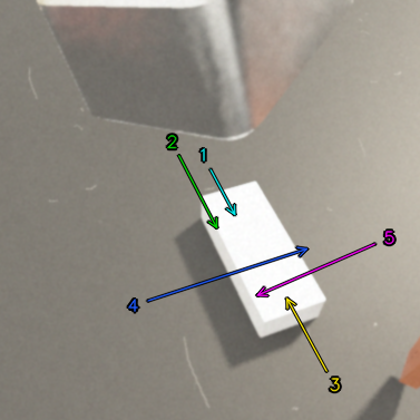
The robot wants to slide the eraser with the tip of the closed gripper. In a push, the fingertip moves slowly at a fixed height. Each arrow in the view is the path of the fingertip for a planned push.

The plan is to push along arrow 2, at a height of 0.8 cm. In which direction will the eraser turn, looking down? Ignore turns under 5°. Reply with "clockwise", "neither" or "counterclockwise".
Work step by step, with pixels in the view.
The push goes from (178, 155) to (216, 227).
In the view, it goes mostly down.
The center of mass is at (257, 254).
The push's line passes left of the center of mass.
Pushing down, left of the center of mass, turns it counterclockwise.
Answer: counterclockwise
